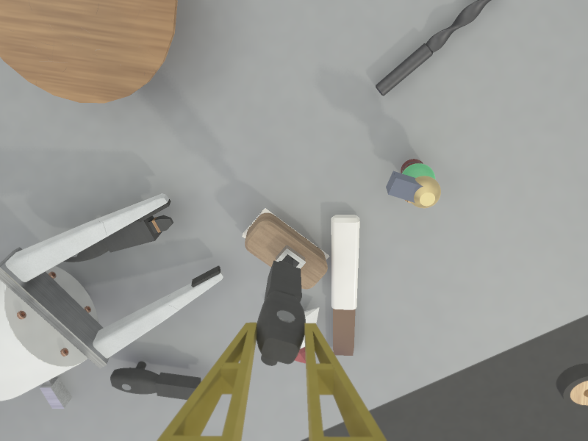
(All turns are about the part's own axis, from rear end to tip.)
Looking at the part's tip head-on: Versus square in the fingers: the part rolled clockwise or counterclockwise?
Counterclockwise

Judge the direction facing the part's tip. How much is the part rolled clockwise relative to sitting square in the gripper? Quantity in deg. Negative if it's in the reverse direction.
-18
